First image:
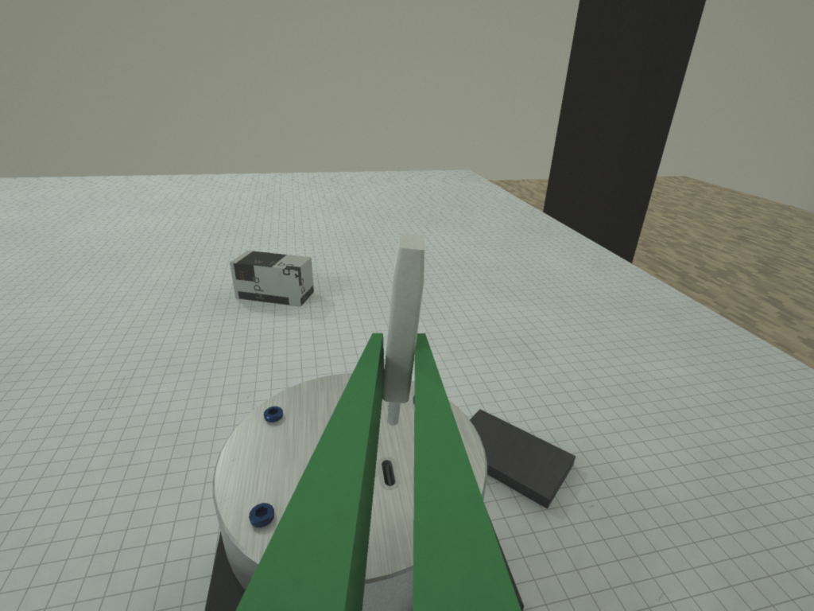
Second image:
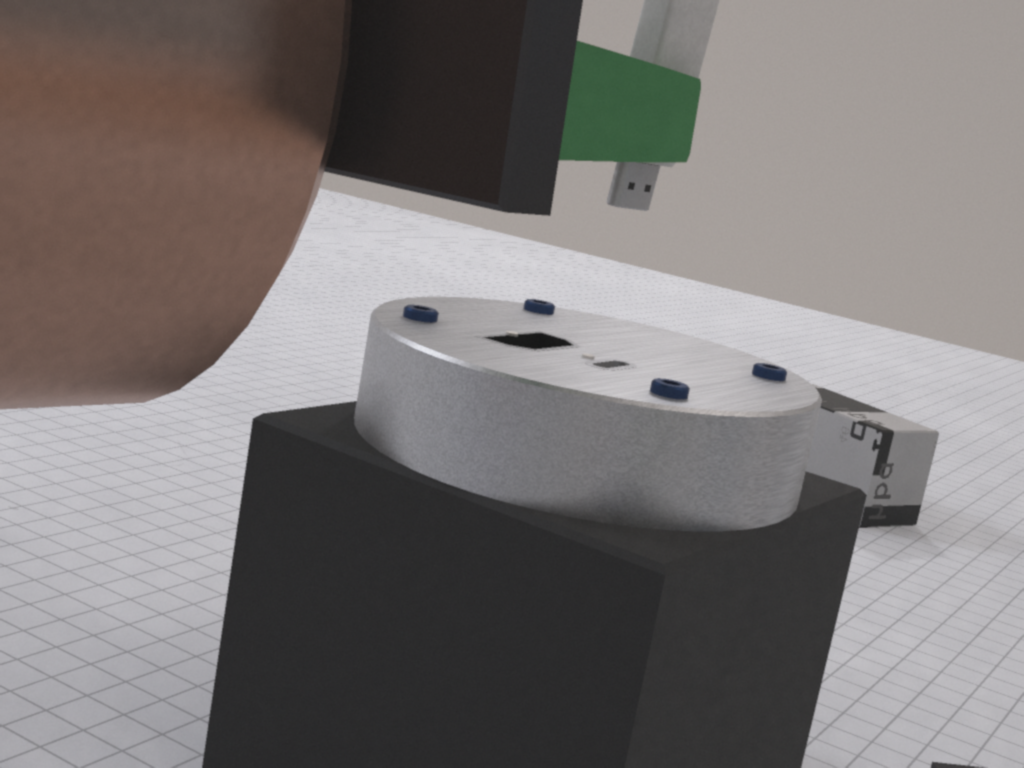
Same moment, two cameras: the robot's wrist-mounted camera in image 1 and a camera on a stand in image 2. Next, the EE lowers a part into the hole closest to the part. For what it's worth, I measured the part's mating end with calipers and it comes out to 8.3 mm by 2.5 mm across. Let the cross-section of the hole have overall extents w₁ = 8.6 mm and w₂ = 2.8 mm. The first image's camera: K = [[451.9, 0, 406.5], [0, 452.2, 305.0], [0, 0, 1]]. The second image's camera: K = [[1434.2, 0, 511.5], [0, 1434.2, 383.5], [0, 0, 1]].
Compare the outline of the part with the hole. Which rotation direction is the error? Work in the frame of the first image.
Clockwise

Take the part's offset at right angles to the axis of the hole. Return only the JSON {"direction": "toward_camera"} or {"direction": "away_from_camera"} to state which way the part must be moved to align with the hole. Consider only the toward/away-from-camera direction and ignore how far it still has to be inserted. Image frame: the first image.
{"direction": "away_from_camera"}

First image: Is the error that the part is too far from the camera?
No

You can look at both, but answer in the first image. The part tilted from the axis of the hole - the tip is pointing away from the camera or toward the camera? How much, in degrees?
Toward, 1°

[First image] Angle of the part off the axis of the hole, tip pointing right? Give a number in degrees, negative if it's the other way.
-4

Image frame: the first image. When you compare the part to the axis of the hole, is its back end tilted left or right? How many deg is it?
Right, 4°

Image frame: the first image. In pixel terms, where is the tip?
[393, 413]

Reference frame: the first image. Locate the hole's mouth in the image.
[388, 472]

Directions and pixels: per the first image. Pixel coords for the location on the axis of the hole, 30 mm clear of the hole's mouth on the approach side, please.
[389, 378]

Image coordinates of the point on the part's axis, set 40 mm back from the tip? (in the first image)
[411, 244]

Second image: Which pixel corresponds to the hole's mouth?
[611, 364]

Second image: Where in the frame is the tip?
[627, 207]

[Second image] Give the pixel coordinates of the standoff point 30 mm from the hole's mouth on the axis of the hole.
[650, 167]

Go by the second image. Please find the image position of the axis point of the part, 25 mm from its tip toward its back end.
[673, 34]

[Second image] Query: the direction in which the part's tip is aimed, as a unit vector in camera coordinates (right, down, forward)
[-0.24, 0.94, 0.24]

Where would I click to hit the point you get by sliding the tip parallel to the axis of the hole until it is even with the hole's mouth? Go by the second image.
[596, 366]

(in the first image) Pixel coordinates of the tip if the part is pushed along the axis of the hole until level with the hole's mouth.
[391, 487]

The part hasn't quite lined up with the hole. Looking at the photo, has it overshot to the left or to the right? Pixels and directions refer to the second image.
It has overshot to the left.
